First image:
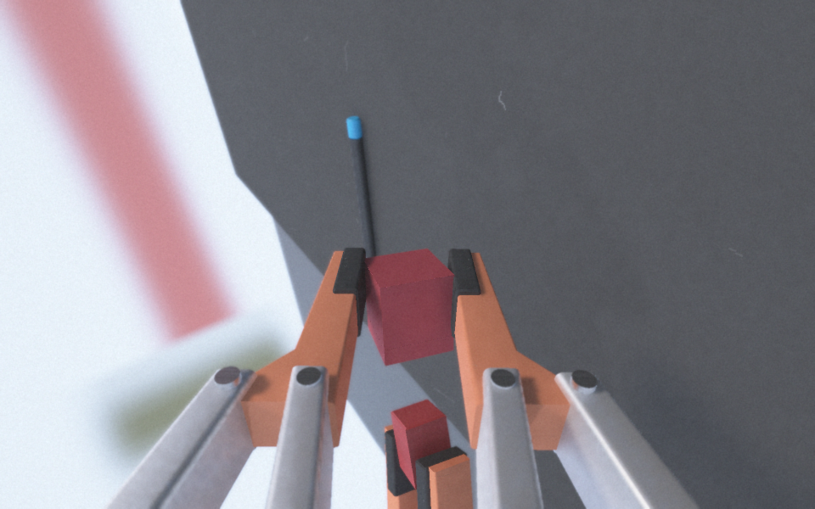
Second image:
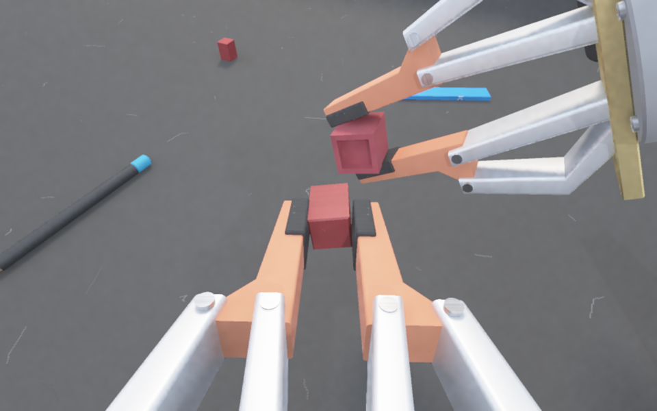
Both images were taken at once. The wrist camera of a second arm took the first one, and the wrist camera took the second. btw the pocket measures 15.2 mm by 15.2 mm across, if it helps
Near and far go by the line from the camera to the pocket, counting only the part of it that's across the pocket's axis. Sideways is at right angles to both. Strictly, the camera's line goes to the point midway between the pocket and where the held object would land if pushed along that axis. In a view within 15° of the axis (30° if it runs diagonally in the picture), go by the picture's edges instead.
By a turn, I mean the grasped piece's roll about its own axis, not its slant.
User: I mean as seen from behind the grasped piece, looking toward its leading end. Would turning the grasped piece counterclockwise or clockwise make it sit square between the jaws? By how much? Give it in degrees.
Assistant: clockwise, 7 degrees
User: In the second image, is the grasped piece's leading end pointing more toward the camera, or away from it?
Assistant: away
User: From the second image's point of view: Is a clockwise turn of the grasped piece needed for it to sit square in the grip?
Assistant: yes
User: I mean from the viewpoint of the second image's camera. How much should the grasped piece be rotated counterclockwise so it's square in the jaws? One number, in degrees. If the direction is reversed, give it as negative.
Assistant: -7
